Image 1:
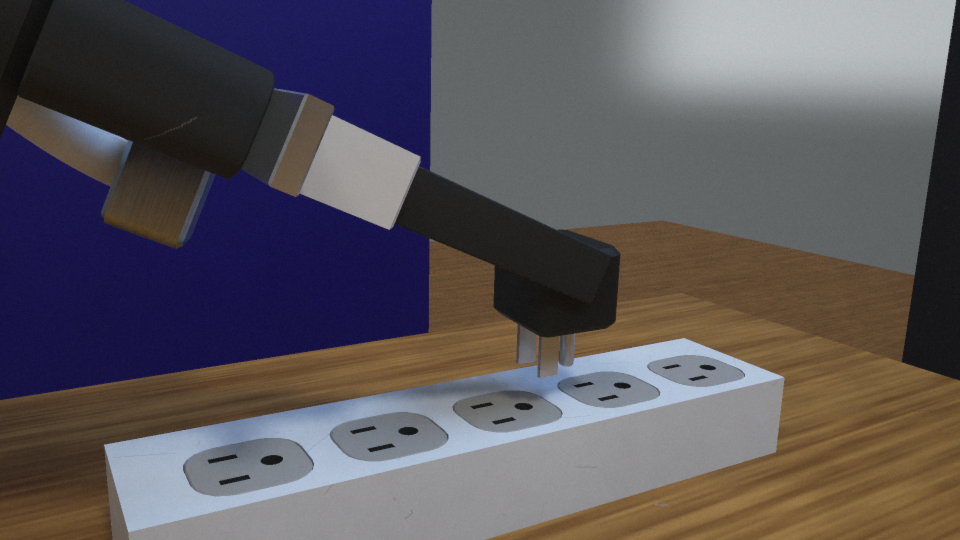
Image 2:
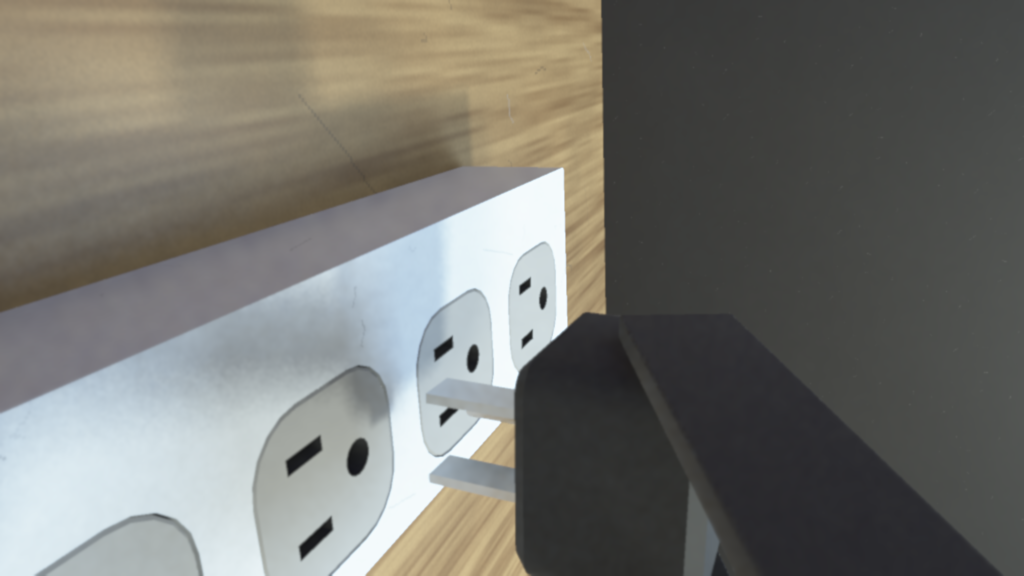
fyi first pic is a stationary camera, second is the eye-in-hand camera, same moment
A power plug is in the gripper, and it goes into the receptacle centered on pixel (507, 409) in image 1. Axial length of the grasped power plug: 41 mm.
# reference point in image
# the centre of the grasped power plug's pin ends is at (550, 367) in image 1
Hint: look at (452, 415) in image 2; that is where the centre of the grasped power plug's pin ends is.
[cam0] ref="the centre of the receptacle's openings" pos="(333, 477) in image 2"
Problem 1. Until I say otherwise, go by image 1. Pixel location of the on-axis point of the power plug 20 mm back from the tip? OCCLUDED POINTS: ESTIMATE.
(553, 306)
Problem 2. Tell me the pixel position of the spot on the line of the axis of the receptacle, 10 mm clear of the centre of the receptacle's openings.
(508, 378)
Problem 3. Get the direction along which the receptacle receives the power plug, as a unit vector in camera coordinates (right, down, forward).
[-0.02, 0.97, 0.23]
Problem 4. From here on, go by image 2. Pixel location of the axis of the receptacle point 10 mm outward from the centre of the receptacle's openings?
(395, 490)
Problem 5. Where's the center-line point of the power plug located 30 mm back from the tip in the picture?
(644, 451)
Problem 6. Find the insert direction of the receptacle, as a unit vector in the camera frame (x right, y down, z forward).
[-0.92, -0.08, 0.38]
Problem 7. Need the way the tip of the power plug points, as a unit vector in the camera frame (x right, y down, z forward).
[-0.92, -0.10, 0.39]
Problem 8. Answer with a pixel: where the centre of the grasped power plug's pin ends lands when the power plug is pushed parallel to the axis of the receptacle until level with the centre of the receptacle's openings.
(397, 406)
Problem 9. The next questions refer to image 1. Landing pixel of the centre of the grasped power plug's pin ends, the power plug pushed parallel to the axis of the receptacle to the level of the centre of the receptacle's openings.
(548, 397)
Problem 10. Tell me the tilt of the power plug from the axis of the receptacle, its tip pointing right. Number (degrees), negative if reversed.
0
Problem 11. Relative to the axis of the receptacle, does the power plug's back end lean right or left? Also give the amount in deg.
0°
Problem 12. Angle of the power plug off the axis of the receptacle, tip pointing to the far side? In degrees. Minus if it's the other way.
1
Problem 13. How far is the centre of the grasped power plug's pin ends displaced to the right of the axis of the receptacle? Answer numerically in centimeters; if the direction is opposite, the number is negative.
1.27
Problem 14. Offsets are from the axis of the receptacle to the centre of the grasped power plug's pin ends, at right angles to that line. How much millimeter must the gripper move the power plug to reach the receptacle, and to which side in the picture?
12.7 mm to the left
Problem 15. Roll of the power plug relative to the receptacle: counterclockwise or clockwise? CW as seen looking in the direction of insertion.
clockwise
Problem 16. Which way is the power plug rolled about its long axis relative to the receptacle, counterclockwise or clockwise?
clockwise
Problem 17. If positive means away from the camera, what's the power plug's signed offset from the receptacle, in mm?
+12.0 mm
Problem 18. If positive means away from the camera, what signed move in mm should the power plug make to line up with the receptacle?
-12.0 mm
